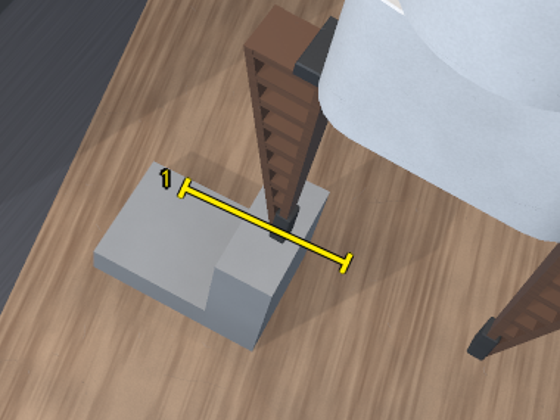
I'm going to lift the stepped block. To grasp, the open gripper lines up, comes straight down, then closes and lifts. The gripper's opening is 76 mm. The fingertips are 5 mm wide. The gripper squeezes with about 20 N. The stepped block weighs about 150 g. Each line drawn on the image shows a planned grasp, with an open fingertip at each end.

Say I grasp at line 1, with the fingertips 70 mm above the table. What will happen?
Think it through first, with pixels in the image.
Open fingertips: [184, 187] and [346, 263]
Way in: clear.
Between the pads: nothing. They close 6 mm short of it.
Answer: The fingers miss it, and close on air.
